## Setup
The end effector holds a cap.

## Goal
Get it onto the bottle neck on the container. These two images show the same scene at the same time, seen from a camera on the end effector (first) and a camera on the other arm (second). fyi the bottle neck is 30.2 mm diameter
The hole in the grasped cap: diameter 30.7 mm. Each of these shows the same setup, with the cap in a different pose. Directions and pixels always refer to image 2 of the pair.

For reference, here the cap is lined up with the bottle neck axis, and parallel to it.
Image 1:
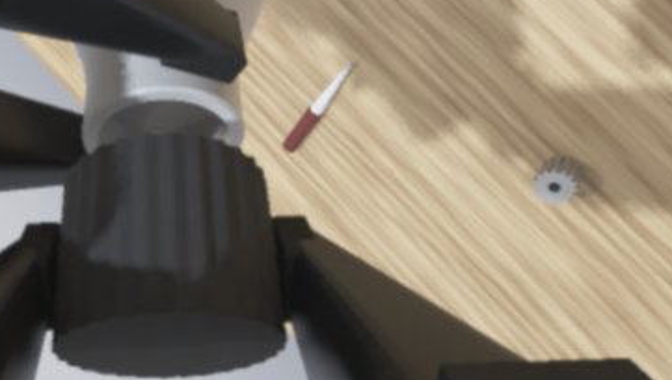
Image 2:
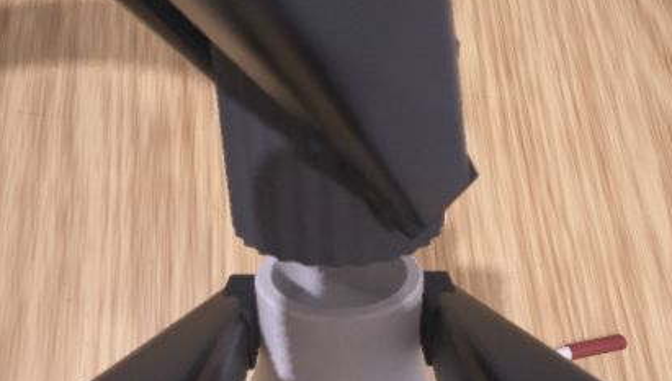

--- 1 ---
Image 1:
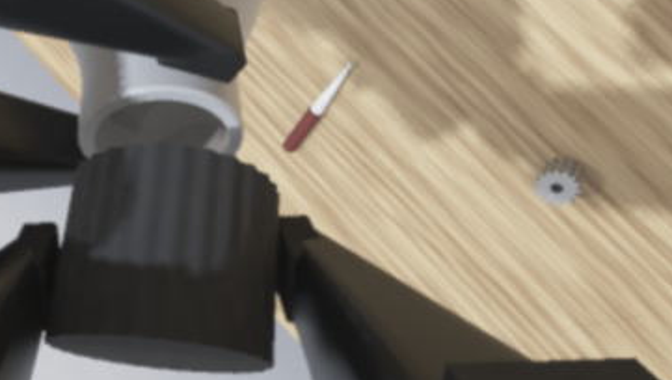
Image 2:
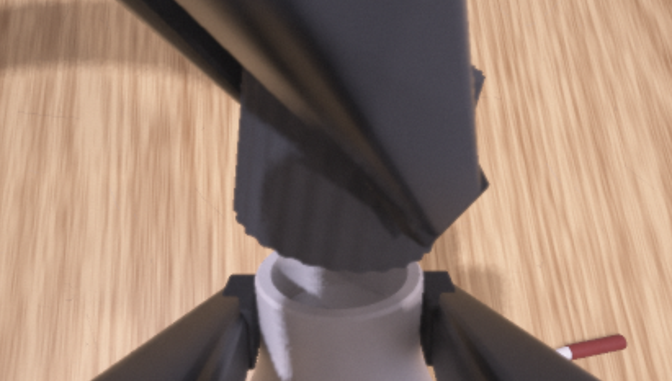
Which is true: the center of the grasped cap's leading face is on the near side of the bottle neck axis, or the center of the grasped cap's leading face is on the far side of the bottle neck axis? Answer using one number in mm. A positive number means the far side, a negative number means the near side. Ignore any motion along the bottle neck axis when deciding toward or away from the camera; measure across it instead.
2.5
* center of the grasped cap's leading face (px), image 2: (336, 214)
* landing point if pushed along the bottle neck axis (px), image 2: (337, 262)

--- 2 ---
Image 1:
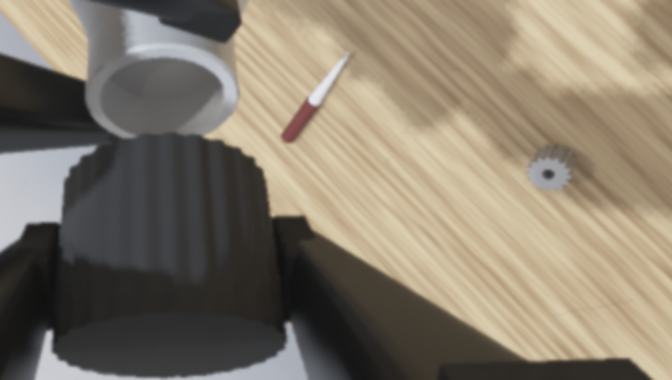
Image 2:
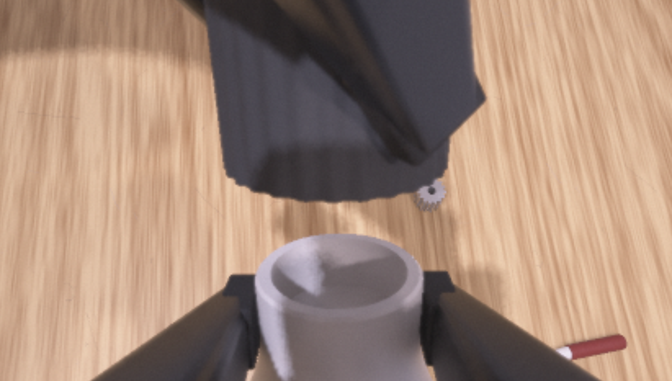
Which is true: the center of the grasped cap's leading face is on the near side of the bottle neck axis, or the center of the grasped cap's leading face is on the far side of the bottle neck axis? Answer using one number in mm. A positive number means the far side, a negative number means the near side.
-0.1
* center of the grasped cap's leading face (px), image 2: (336, 159)
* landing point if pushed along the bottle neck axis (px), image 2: (338, 269)

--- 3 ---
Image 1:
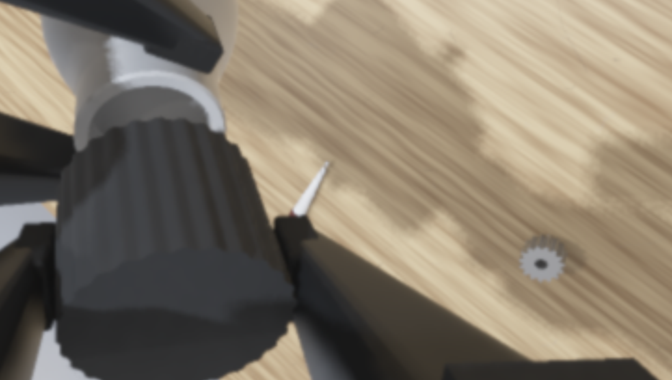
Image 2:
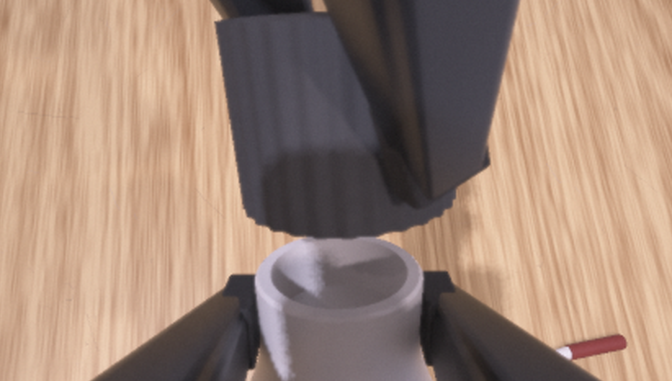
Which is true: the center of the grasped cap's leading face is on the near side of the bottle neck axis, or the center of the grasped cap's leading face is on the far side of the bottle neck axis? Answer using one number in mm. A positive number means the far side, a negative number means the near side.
1.0
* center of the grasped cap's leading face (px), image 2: (349, 194)
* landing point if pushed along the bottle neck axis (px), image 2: (349, 266)
